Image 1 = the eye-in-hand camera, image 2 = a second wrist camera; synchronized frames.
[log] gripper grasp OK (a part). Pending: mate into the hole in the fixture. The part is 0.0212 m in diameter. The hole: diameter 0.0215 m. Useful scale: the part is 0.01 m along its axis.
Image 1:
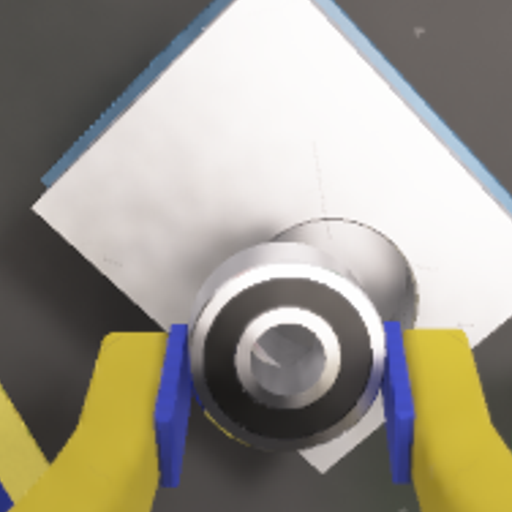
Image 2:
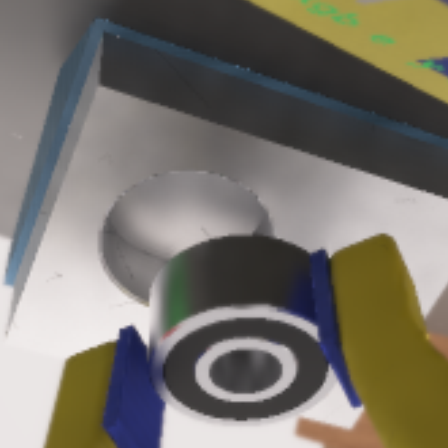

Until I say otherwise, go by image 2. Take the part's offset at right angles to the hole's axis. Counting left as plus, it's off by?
-6.0 mm

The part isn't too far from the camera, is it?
No, it isn't.

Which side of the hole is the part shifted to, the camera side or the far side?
The camera side, 1.1 mm.

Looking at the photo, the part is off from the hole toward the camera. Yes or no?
Yes

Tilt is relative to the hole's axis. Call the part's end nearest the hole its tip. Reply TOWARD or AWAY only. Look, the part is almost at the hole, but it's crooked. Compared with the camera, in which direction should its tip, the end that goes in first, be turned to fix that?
AWAY
